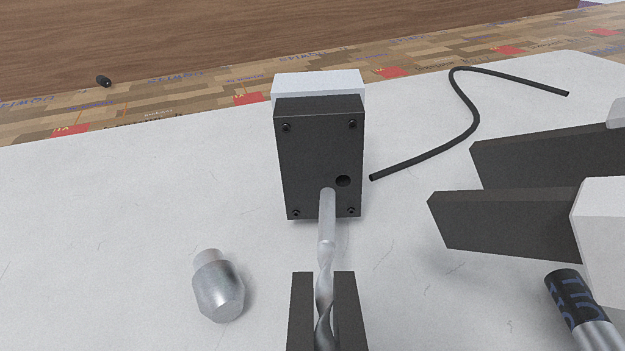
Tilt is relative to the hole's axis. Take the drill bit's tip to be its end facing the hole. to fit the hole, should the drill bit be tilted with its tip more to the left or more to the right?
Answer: left

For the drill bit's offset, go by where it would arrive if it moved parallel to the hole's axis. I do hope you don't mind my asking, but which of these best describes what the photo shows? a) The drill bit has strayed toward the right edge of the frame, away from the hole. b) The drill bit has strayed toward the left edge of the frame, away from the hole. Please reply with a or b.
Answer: b

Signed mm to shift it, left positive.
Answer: -8.2 mm

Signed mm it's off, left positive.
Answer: 8.2 mm
